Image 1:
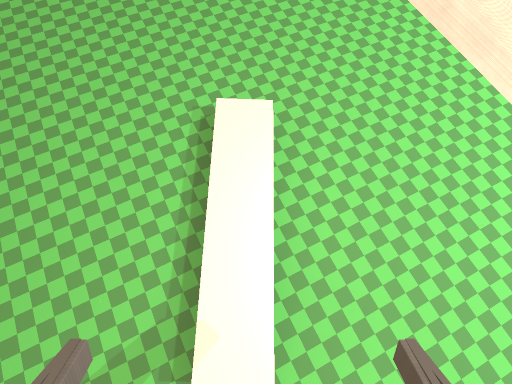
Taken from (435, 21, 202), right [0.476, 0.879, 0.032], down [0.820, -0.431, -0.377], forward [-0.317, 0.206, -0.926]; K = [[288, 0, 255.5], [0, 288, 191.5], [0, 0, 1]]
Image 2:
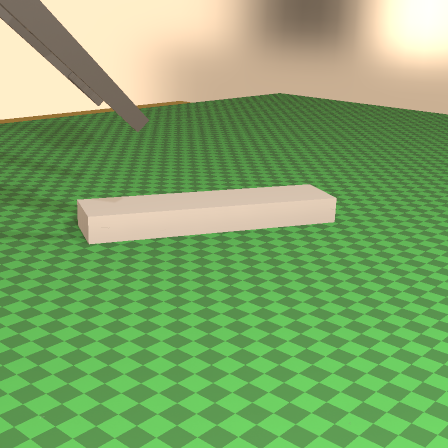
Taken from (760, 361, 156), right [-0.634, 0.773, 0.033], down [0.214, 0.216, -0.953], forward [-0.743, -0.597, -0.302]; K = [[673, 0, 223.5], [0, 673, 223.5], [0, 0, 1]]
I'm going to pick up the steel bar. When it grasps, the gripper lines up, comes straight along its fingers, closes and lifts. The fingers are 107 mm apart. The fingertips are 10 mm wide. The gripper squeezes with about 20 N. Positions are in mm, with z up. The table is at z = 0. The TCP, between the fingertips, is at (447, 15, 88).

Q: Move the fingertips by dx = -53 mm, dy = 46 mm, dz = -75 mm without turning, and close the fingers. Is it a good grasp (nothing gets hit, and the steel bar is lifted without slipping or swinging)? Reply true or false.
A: true
